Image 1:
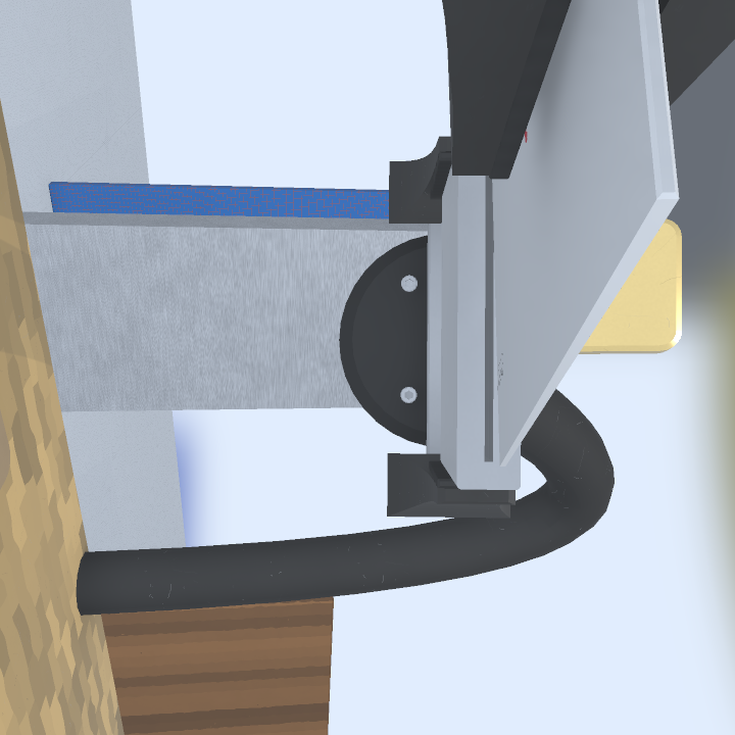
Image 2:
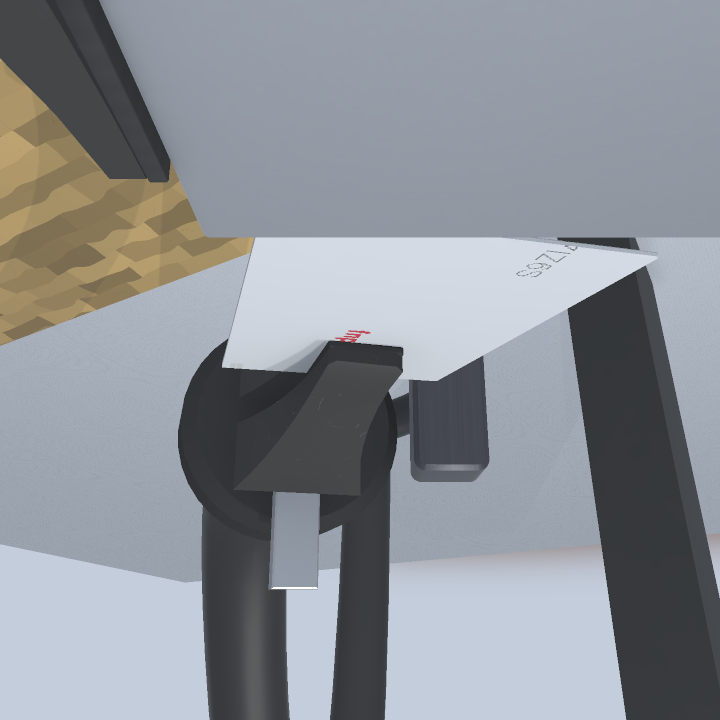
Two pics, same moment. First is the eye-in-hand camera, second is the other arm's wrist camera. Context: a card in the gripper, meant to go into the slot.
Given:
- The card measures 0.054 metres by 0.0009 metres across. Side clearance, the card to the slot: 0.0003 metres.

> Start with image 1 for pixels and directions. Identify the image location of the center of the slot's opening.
(489, 312)
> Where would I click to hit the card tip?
(498, 307)
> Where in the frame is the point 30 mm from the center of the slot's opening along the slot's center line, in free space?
(520, 292)
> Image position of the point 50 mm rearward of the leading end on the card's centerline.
(534, 135)
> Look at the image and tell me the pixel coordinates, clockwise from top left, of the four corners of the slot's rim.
(485, 168), (494, 168), (493, 457), (484, 457)
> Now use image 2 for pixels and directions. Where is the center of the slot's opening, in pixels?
(488, 192)
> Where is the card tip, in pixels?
(475, 232)
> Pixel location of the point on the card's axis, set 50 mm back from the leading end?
(371, 334)
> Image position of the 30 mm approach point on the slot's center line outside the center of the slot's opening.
(453, 297)
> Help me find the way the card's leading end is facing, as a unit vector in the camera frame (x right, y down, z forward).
[0.25, -0.23, -0.94]
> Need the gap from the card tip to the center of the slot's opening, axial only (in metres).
0.0092 m
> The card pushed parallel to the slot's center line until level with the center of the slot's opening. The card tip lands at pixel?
(488, 193)
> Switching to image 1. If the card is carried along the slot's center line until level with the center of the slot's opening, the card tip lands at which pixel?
(490, 312)
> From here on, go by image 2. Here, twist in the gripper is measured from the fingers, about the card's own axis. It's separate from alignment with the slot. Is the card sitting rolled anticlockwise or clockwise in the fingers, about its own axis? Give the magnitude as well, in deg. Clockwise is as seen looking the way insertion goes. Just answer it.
clockwise, 1 degree
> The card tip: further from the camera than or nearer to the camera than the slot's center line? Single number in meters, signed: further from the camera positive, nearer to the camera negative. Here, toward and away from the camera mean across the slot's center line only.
-0.0002
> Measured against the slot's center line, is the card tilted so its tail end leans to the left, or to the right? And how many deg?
left, 15 degrees
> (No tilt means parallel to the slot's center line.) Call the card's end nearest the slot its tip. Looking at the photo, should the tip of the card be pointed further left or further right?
It should be pointed further left.
